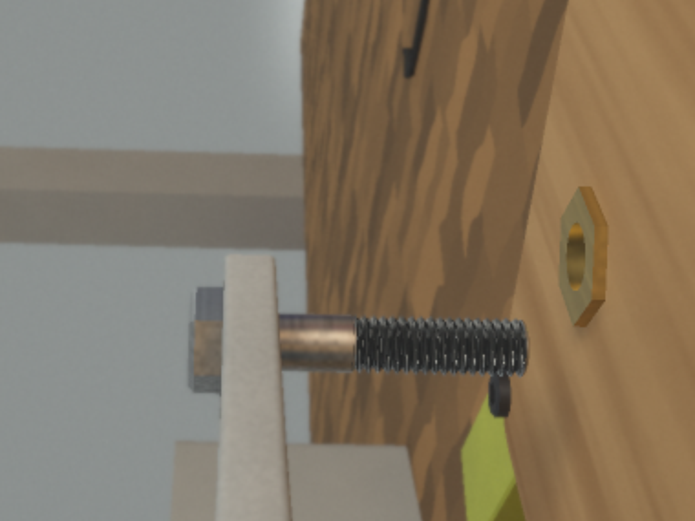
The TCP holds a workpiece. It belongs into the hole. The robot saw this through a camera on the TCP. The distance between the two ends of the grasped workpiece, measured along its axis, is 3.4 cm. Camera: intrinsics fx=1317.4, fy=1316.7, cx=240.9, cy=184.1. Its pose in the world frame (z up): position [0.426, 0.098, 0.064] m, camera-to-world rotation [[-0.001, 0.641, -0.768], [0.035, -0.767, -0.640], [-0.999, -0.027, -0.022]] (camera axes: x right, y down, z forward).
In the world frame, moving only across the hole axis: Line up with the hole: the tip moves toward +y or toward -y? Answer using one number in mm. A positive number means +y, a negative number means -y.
3
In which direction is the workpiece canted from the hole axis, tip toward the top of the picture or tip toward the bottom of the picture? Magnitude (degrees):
0.0°
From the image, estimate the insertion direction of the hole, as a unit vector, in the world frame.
[0.00, 0.00, -1.00]
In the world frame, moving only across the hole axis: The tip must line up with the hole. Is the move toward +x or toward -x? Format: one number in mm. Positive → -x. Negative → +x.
11
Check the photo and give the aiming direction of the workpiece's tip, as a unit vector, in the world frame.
[0.00, 0.00, -1.00]
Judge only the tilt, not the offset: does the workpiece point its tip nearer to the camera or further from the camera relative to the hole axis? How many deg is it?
0.0°
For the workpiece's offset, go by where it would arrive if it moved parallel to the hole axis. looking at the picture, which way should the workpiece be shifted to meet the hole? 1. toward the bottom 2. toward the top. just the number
2
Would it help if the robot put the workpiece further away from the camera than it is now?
Yes
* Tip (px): (523,347)
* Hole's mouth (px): (575,256)
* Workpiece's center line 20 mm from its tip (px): (326,343)
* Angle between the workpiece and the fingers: 90.0°
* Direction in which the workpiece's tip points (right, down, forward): [1.00, 0.03, 0.02]
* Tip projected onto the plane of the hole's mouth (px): (590,349)
